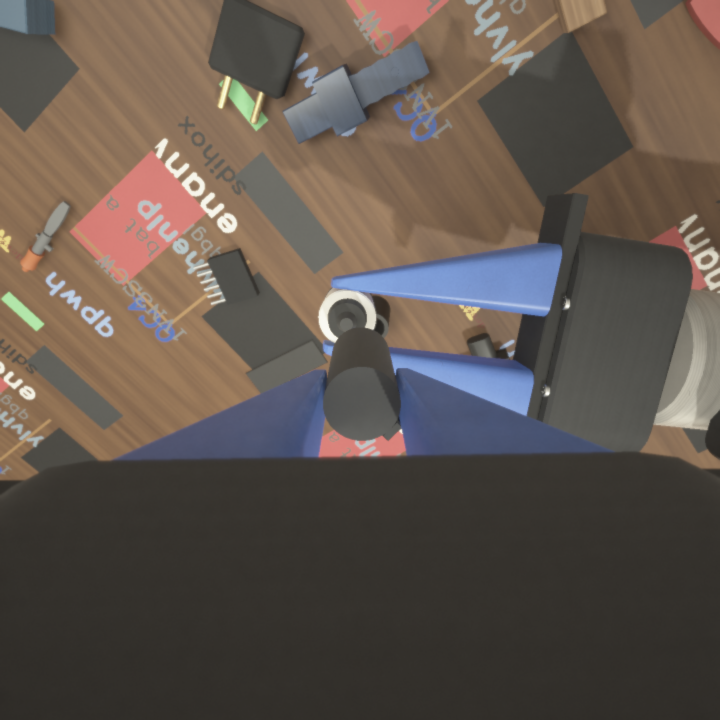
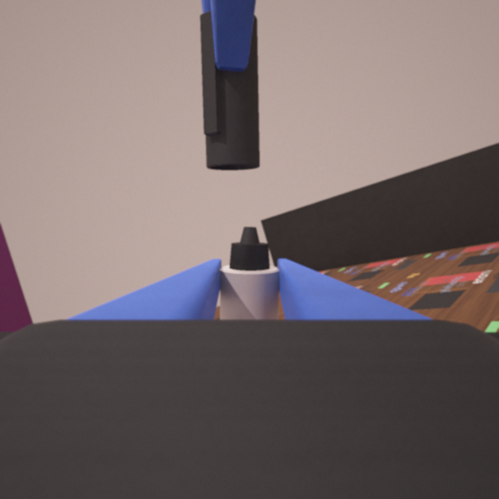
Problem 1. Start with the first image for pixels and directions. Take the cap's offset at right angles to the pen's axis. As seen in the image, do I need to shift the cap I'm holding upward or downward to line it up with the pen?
upward
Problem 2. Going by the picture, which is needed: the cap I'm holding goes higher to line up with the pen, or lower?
higher
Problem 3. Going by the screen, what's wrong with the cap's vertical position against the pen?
It's low
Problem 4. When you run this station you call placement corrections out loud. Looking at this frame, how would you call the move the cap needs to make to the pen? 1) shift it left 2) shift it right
1
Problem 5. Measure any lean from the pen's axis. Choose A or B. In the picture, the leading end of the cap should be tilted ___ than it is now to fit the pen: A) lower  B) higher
A
